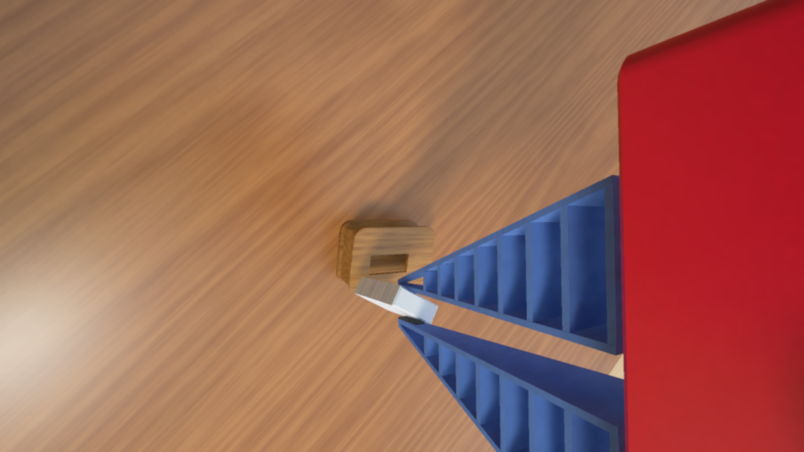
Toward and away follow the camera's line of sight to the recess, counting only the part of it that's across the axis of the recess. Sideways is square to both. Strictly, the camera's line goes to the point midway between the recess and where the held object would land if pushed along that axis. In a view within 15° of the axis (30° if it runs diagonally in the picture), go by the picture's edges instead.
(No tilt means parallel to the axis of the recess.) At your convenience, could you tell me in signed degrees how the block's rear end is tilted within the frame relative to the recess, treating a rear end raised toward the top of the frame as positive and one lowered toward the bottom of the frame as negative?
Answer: +11°

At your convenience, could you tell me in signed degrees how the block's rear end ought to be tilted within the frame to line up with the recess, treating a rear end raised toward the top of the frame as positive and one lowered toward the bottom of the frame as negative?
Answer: -11°

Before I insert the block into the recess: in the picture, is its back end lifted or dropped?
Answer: Lifted

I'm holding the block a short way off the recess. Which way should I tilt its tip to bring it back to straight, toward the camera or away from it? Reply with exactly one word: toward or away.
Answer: toward

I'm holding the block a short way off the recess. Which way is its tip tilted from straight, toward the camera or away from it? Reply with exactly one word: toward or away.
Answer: away

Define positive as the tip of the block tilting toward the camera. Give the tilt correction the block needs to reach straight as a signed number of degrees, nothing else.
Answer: 9

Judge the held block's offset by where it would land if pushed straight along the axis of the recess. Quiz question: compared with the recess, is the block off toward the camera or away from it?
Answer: Toward it

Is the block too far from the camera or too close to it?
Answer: Too close to the camera, by 4.9 mm.

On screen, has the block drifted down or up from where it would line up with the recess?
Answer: Down

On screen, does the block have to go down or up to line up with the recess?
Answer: Up

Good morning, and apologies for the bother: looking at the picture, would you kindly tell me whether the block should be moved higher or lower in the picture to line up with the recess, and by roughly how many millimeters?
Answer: Higher, by 16.6 mm

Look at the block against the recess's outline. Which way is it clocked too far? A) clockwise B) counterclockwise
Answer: A

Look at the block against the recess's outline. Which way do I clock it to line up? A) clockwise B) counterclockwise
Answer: B

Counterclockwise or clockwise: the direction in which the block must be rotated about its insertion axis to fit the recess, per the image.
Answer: counterclockwise

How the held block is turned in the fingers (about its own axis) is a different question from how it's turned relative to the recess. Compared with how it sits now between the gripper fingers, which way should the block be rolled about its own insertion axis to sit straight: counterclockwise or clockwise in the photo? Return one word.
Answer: counterclockwise

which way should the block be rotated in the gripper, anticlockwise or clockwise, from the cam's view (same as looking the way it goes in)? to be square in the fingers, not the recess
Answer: anticlockwise

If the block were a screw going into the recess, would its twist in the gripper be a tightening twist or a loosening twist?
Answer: It would be a tightening twist of 29 degrees.
